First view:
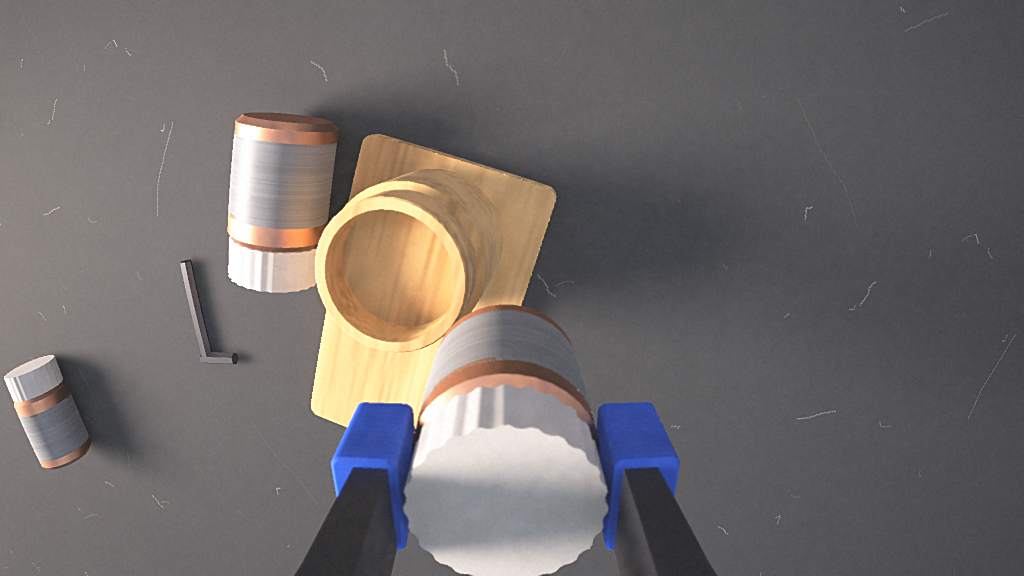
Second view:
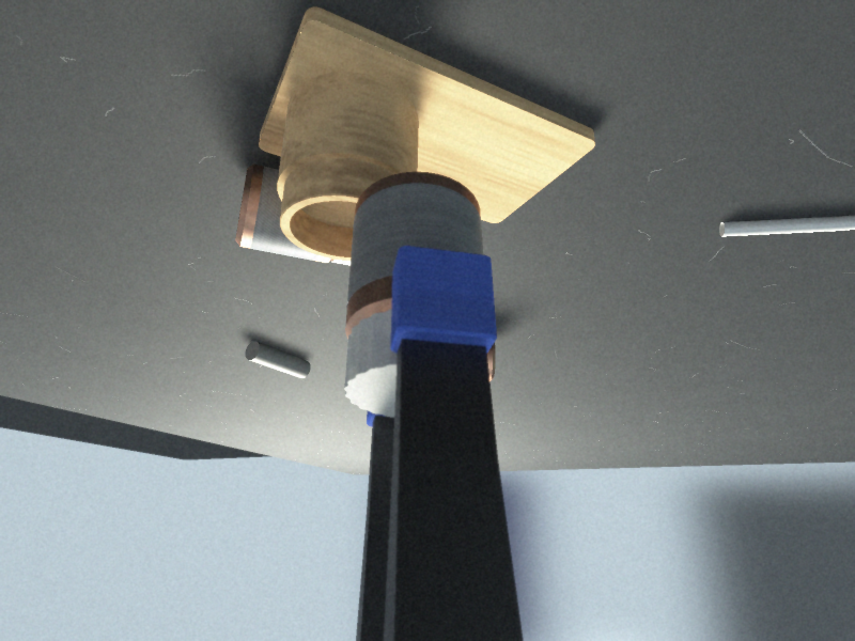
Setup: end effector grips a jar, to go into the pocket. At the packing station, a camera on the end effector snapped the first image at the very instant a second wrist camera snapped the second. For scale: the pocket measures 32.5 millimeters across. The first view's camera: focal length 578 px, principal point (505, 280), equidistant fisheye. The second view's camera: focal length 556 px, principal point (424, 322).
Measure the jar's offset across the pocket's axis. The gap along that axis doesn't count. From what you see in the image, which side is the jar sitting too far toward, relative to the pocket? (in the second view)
The right

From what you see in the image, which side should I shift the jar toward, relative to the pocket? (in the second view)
The left

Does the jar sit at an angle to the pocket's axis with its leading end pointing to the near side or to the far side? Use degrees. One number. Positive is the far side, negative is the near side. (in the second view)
+9

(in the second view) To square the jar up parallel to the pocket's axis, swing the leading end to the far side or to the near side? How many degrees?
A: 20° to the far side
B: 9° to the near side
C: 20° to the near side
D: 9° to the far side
B

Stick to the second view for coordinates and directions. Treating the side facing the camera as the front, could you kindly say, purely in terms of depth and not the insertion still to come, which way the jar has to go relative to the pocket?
Toward the back

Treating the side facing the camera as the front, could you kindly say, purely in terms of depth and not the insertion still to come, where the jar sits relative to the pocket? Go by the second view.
In front of it
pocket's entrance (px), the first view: (387, 278)
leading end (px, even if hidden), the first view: (505, 368)
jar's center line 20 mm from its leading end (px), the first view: (505, 413)
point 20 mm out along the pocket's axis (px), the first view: (353, 306)
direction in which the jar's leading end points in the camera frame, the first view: [0.00, -0.28, 0.96]
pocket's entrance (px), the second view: (345, 231)
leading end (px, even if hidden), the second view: (417, 211)
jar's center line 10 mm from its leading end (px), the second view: (417, 243)
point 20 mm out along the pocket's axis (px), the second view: (340, 293)
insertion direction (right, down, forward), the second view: [0.02, -0.93, 0.36]
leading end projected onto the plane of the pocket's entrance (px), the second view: (418, 181)
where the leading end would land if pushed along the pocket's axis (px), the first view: (511, 352)
